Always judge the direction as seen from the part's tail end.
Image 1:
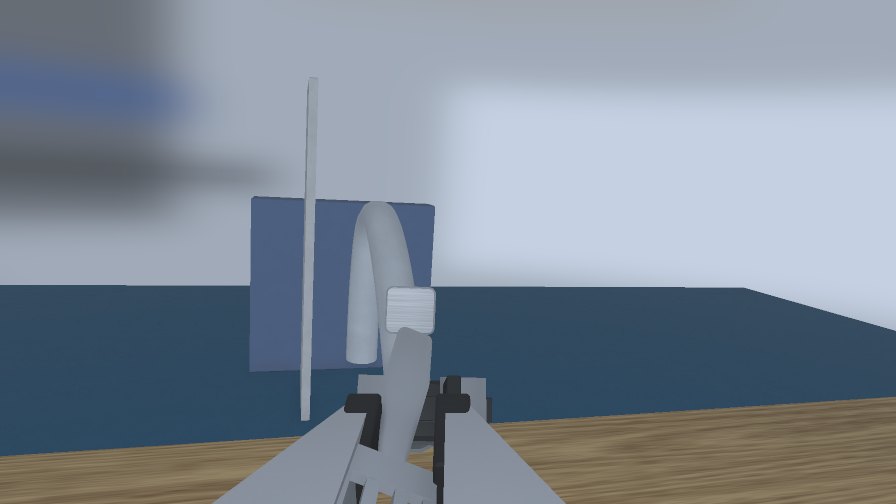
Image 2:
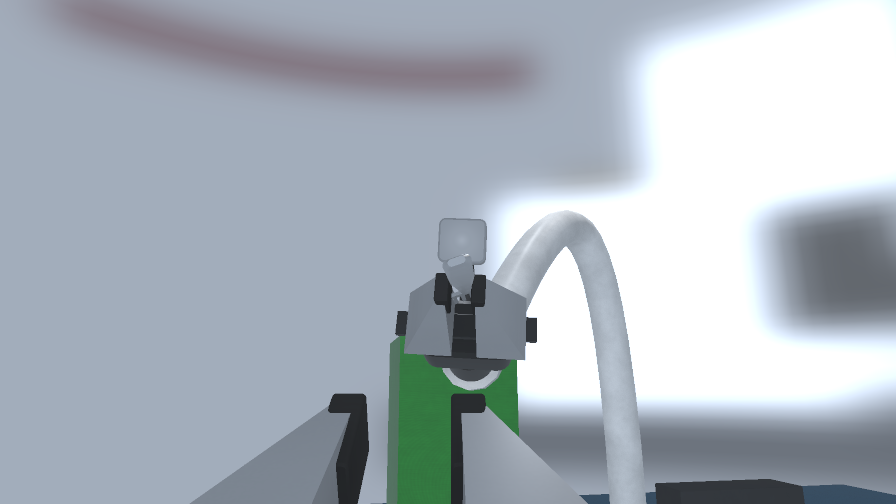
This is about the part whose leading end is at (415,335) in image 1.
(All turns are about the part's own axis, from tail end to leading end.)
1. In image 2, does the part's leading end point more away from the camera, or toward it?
Toward
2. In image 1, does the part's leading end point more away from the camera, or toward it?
Away
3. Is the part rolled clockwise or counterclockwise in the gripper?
Clockwise
